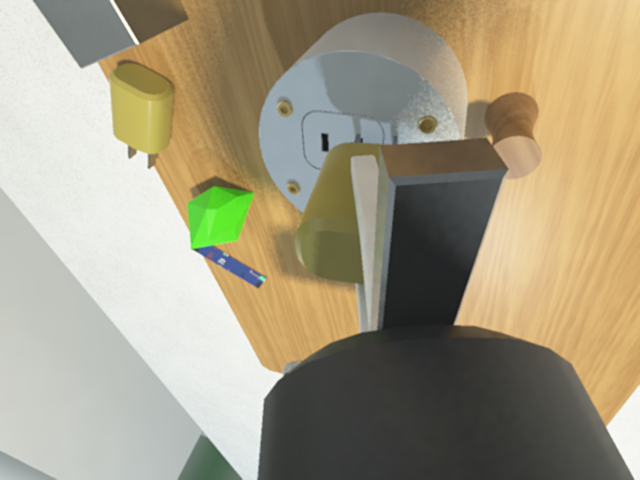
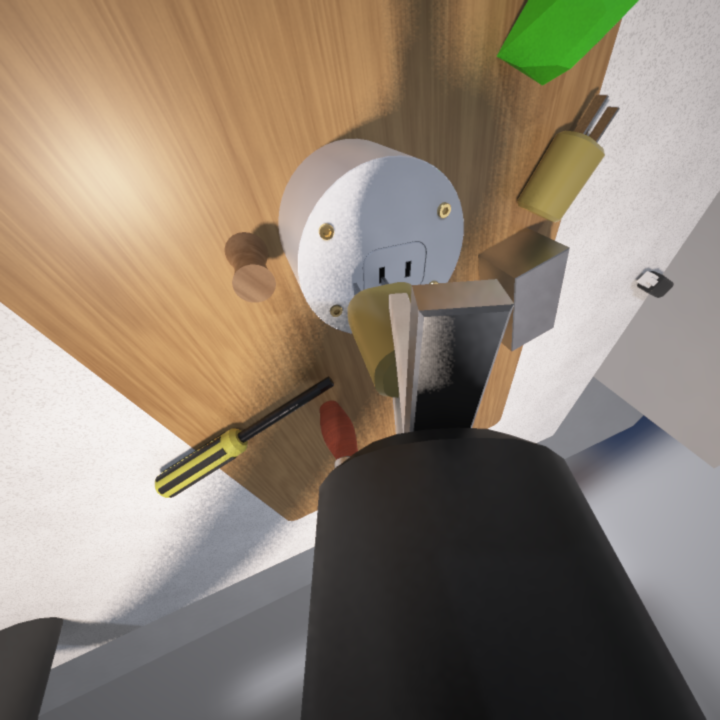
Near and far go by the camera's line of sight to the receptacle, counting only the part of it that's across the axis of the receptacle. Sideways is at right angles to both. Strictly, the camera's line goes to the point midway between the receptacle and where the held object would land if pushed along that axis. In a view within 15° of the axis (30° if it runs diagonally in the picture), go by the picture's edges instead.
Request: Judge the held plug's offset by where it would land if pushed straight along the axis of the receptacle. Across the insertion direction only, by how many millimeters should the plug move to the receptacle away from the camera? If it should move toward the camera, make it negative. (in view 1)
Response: +7.7 mm
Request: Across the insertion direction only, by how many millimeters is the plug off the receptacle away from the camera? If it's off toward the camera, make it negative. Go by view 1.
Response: -7.7 mm
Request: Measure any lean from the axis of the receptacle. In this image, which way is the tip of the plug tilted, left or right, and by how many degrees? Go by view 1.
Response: Left, 5 degrees
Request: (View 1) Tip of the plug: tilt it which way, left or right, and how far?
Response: 5° to the right
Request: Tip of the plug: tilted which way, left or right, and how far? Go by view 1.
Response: 5° to the left
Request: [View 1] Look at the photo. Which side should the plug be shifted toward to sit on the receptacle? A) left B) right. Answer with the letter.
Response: A
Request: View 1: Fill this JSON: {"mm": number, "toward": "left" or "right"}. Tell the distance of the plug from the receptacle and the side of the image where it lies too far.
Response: {"mm": 10.9, "toward": "right"}
